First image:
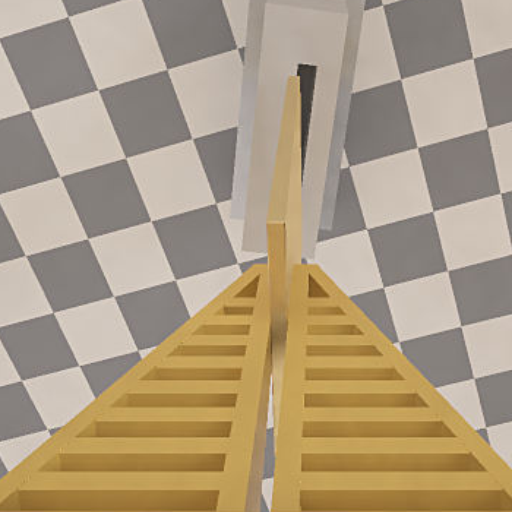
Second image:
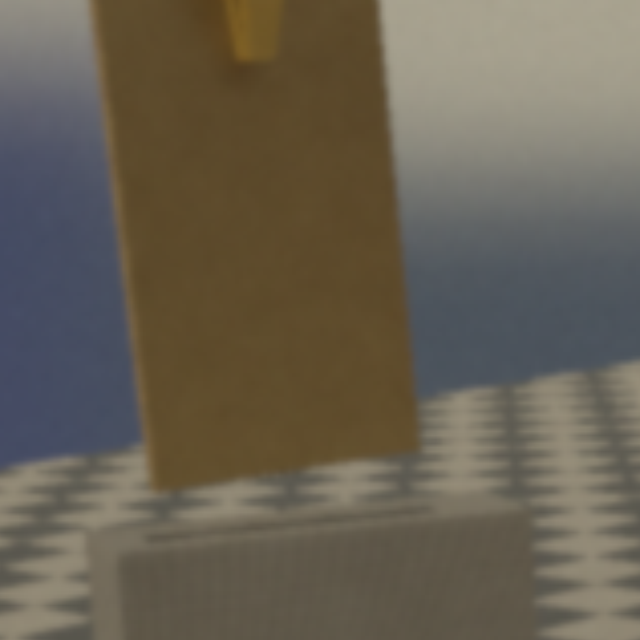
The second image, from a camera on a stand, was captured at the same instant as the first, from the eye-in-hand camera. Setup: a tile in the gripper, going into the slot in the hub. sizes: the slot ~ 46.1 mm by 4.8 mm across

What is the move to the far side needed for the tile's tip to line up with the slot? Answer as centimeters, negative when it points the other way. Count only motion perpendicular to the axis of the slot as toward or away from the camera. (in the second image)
-0.01
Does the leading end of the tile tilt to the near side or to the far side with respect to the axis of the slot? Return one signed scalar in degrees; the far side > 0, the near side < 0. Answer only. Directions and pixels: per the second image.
0
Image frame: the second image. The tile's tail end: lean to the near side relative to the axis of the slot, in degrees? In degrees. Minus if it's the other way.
0
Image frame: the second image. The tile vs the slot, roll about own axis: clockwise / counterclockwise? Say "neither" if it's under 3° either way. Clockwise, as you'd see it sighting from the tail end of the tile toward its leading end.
Counterclockwise
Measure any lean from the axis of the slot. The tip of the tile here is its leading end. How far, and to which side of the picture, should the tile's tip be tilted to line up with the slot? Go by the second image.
2° to the left
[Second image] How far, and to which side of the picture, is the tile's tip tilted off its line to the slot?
2° to the right
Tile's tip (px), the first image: [295, 163]
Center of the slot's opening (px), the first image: [296, 153]
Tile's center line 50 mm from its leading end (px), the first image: [288, 250]
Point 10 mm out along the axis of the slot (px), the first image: [295, 165]
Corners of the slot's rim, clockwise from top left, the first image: [298, 63], [317, 65], [295, 235], [277, 233]
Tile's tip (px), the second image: [289, 471]
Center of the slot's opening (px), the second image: [293, 523]
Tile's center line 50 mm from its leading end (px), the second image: [252, 133]
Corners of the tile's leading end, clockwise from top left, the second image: [149, 491], [412, 449], [421, 451], [157, 494]
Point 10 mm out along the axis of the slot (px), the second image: [288, 458]
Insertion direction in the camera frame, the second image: [0.02, 0.96, 0.30]
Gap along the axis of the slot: 0.81 cm
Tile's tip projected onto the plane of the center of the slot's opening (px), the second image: [292, 523]
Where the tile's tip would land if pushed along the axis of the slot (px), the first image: [296, 153]
